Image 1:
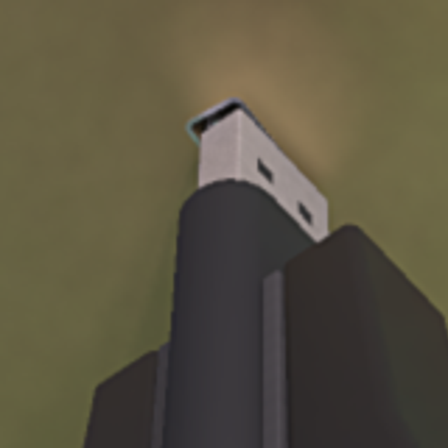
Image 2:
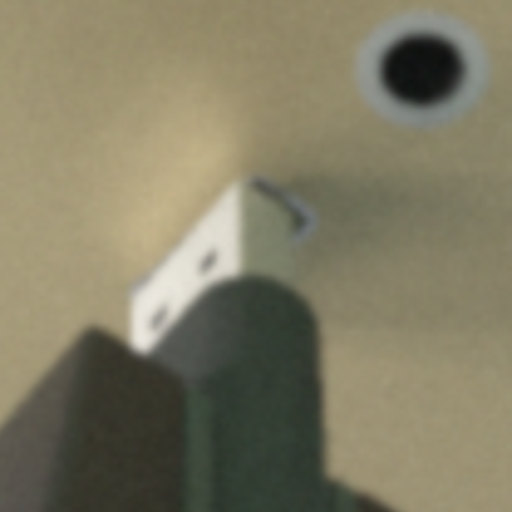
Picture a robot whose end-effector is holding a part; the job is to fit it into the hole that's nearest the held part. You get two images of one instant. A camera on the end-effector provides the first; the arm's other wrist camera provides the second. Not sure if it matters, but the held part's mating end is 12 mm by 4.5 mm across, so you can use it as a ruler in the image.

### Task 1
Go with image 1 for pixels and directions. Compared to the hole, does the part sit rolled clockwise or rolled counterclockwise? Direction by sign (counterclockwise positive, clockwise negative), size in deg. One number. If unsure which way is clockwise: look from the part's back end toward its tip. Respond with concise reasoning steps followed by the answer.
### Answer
Across its tip, its midline runs from (244, 181) to (284, 153)
Matched to the hole, that would run from (242, 179) to (286, 155)
So it's rolled about 5° counterclockwise
So: 5
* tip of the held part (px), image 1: (264, 167)
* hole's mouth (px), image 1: (252, 164)
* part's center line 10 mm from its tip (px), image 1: (263, 237)
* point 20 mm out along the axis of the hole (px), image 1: (251, 312)
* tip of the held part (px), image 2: (212, 256)
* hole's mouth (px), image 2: (222, 257)
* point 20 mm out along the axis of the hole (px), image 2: (224, 453)
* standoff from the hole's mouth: 1.1 mm
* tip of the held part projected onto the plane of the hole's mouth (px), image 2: (212, 246)
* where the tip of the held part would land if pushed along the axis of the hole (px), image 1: (264, 160)

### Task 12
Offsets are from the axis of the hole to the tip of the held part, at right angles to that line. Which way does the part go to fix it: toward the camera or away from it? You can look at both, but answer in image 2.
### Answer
Away from the camera, 0.9 mm.

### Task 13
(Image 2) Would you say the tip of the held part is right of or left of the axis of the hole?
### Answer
left
